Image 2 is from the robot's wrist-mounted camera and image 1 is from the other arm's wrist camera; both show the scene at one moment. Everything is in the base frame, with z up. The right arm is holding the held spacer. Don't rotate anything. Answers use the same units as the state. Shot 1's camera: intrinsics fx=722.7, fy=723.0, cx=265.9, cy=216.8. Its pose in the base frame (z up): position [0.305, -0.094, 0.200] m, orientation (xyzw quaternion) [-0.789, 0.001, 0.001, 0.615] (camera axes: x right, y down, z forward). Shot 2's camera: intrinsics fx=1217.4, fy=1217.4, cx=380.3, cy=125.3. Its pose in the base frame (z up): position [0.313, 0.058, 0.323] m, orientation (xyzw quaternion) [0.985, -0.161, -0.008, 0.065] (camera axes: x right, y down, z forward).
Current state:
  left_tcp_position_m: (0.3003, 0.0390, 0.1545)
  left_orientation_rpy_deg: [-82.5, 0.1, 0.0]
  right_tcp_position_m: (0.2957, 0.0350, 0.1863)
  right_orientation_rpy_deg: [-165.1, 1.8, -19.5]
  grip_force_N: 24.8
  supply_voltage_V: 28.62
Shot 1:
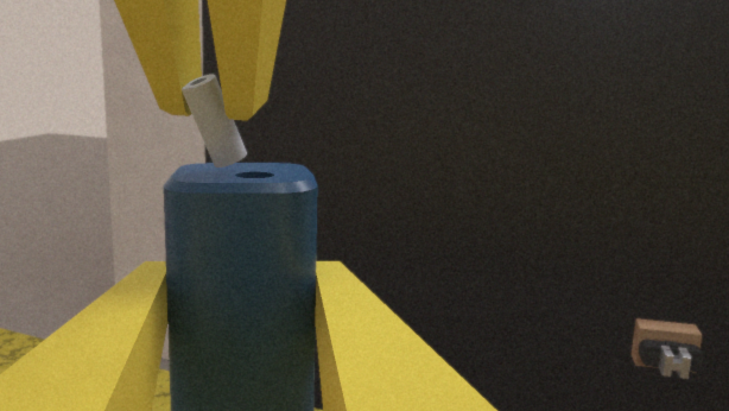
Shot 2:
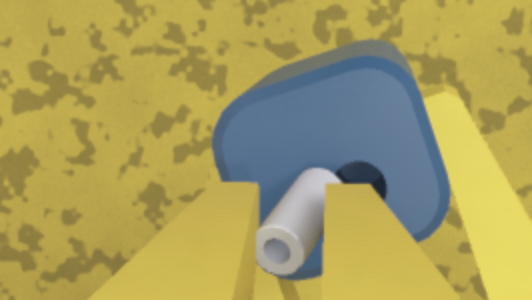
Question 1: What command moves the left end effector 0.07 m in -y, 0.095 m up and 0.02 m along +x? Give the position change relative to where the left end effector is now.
(0.0200, -0.0700, 0.0950)
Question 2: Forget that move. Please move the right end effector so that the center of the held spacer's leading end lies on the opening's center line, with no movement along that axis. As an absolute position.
(0.3000, 0.0334, 0.1863)
